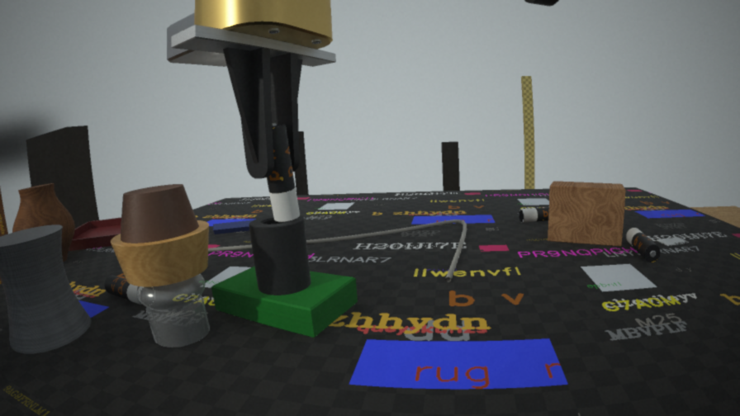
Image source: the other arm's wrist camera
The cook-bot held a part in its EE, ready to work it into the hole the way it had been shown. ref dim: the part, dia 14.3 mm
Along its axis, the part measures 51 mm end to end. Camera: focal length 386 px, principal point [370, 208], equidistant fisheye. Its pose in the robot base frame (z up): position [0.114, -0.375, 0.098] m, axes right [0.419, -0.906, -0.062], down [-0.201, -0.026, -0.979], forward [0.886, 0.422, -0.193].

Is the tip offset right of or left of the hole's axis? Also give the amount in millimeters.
Right, 6.1 mm

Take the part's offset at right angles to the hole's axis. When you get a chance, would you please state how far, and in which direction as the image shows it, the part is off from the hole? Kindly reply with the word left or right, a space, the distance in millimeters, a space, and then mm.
right 6.1 mm

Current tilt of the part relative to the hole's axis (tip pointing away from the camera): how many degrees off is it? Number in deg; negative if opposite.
+7

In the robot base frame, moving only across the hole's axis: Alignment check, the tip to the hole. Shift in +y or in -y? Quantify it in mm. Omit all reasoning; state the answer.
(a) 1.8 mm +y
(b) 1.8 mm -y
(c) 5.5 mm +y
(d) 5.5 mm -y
c

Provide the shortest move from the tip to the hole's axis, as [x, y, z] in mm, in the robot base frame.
[-2.9, 5.5, 0.0]

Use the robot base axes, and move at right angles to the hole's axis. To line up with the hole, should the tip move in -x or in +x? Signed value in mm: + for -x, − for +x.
+2.9

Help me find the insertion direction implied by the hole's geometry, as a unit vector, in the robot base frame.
[0.00, 0.00, -1.00]

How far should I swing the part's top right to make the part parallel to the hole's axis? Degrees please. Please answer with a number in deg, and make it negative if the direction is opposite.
+4

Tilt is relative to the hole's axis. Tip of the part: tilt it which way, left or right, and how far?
4° to the left

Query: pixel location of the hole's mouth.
[276, 220]

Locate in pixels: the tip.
[287, 217]

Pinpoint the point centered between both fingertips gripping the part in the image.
[274, 175]

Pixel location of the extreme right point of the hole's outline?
[290, 218]

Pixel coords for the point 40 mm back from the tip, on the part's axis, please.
[274, 145]

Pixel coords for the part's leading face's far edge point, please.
[286, 213]

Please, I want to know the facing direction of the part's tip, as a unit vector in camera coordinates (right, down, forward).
[0.10, 0.94, 0.33]

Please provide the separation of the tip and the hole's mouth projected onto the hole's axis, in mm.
1.3 mm

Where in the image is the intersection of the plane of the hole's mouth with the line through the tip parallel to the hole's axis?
[287, 219]

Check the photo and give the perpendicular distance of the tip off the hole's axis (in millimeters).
6.2 mm
